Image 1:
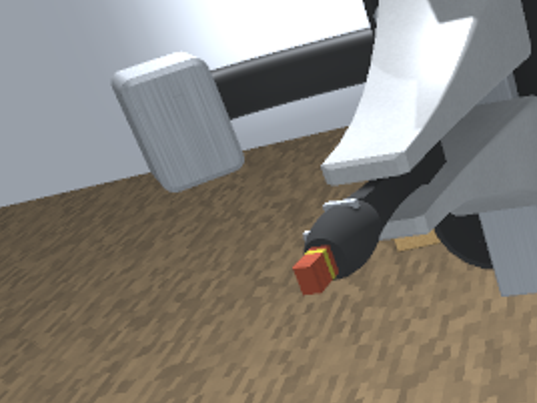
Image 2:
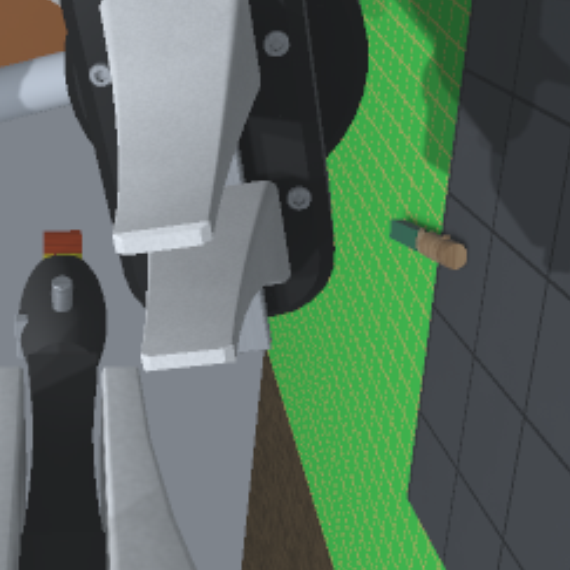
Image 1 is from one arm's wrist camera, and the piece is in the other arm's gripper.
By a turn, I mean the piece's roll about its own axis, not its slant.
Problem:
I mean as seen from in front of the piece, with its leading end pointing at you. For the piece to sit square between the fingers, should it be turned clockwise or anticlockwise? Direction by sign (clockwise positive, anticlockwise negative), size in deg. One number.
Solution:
-1

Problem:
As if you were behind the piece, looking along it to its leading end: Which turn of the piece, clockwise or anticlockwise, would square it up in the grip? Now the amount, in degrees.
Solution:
Clockwise, 1°

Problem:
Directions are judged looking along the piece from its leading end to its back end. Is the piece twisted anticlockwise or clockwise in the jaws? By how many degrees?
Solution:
Clockwise, 1°
